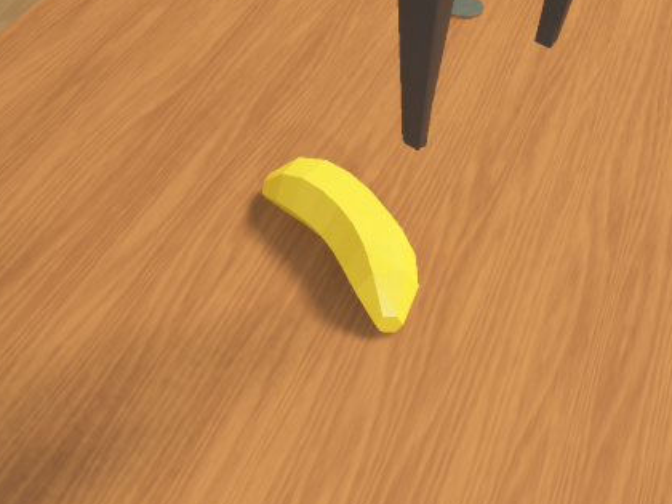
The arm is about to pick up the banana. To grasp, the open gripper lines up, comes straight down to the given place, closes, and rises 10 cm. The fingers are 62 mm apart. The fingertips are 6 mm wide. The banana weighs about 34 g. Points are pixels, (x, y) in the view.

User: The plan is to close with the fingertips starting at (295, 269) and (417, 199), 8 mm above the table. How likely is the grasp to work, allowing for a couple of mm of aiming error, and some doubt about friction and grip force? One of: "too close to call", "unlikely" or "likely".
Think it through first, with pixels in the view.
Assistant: Way in: clear.
The fingers overlap it by 17 mm from their tips.
Width at the pads: 29 mm
Once gripped, the pads press on it about 5° from head-on.
Weight: about 34 g
Center of mass: (346, 226), 5 mm horizontally from the middle of where it's gripped
The pads can hold that.
Answer: likely
